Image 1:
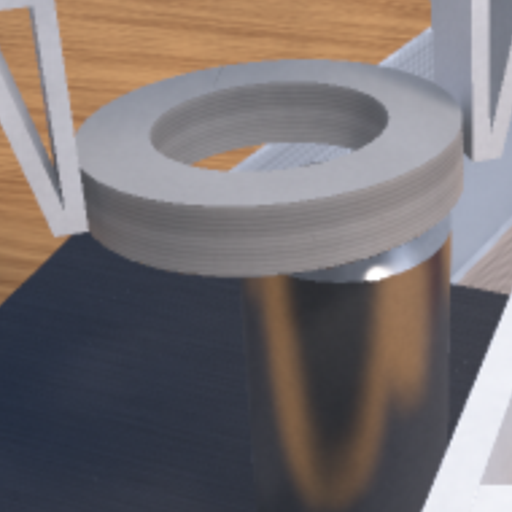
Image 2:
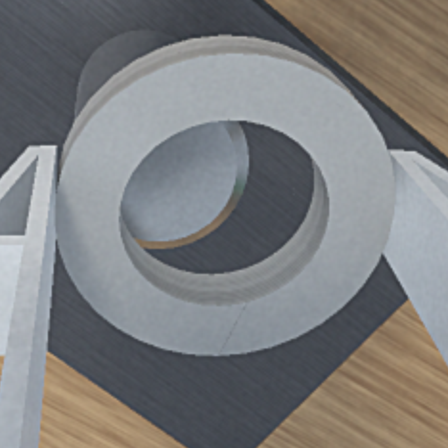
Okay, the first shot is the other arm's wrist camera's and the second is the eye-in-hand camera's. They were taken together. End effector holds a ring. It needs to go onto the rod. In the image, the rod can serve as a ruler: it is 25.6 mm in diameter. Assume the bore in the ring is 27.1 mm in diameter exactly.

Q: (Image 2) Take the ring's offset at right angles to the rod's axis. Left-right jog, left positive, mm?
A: 6.5 mm
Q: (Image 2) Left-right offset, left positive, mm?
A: -6.5 mm
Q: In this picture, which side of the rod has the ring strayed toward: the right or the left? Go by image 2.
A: It has strayed toward the right.
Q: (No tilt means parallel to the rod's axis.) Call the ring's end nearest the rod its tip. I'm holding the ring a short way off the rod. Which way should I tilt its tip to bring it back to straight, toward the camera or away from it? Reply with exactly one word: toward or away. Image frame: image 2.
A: away
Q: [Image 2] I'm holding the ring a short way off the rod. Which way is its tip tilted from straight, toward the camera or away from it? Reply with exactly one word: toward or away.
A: toward
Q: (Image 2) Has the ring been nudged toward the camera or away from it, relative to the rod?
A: Away from it
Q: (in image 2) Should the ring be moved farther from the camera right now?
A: No
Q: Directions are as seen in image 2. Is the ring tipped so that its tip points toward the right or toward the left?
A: Its tip points toward the right.
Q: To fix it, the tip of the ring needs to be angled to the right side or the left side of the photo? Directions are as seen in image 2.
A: It needs to be angled to the left side.
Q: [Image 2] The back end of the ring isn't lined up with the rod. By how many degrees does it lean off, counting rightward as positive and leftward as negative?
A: -2°
